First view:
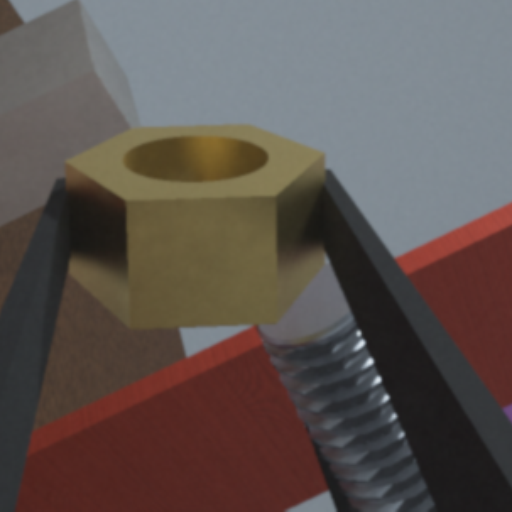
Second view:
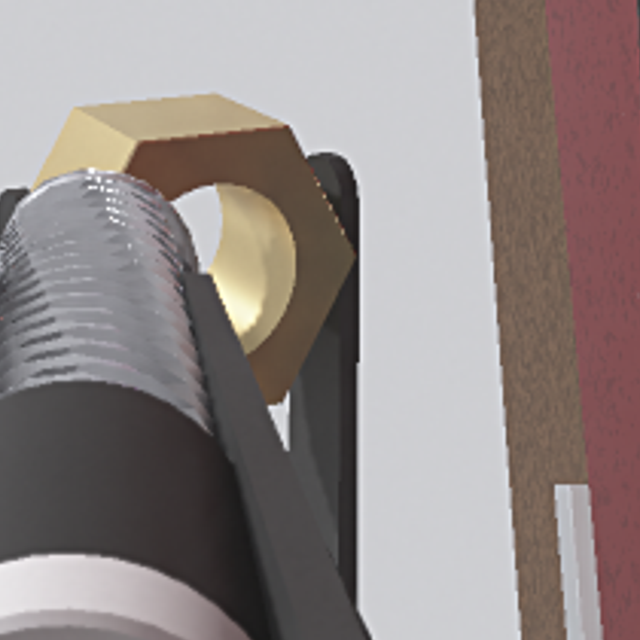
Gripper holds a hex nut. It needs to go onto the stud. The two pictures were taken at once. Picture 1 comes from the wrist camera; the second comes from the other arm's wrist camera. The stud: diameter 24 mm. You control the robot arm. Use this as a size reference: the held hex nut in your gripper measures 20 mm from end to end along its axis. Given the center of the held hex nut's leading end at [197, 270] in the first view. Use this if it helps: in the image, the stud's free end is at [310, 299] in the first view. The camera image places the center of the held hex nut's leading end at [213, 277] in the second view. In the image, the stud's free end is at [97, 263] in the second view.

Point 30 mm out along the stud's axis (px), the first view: [241, 160]
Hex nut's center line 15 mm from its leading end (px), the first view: [196, 187]
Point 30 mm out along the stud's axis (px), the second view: [100, 191]
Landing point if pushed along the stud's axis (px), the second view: [222, 330]
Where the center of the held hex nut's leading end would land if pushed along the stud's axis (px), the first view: [243, 357]
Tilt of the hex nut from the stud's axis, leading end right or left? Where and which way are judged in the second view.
Right
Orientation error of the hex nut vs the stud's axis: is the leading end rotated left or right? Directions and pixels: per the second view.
Right
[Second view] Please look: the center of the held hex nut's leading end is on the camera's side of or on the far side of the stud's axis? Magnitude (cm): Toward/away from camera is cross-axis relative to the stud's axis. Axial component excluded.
0.9 cm to the far side
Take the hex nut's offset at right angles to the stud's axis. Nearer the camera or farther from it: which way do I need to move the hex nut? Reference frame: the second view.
Nearer the camera.
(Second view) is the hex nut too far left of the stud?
no
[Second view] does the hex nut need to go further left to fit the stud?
yes
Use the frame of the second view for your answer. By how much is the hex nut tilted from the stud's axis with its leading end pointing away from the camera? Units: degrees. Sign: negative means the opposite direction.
3
